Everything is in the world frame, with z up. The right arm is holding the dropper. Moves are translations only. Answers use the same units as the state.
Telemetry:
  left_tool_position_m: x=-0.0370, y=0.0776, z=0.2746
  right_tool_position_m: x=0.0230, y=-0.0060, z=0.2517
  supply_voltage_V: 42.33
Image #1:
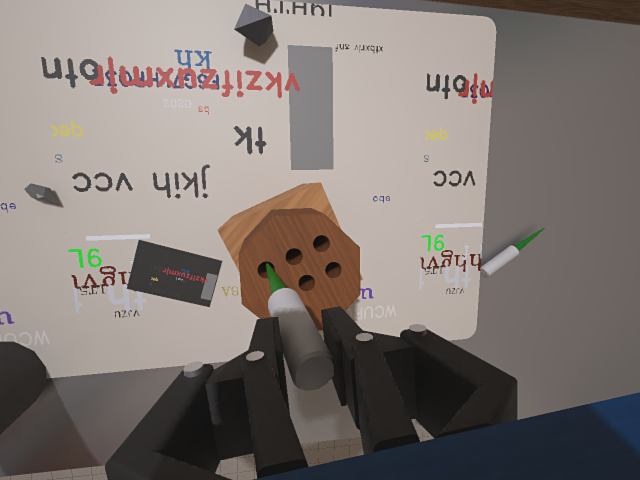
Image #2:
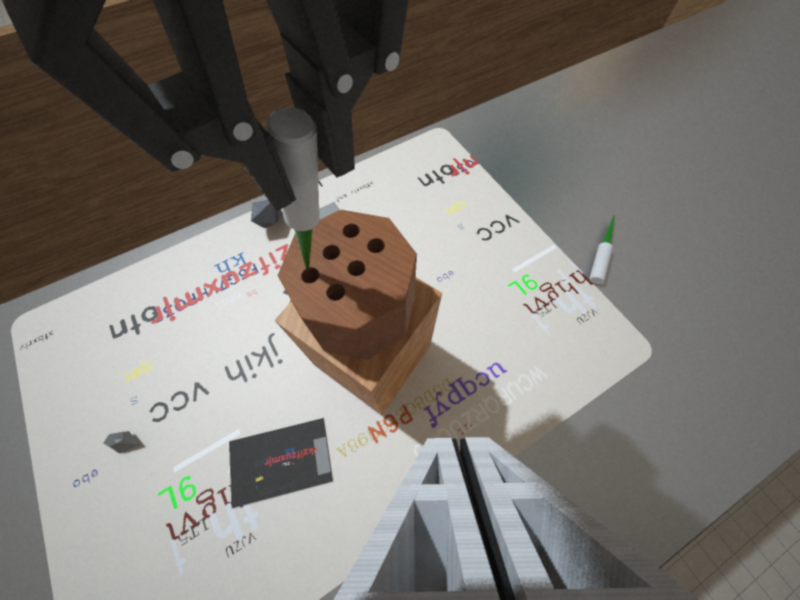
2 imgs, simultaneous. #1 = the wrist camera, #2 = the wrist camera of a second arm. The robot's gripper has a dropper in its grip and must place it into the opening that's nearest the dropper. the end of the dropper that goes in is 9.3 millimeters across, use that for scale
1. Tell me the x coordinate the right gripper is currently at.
0.0230 m

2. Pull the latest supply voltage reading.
42.33 V

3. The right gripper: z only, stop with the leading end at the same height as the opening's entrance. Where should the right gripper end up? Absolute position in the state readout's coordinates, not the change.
x=0.0230, y=-0.0060, z=0.2494

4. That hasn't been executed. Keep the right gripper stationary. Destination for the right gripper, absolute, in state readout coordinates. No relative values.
x=0.0230, y=-0.0060, z=0.2517
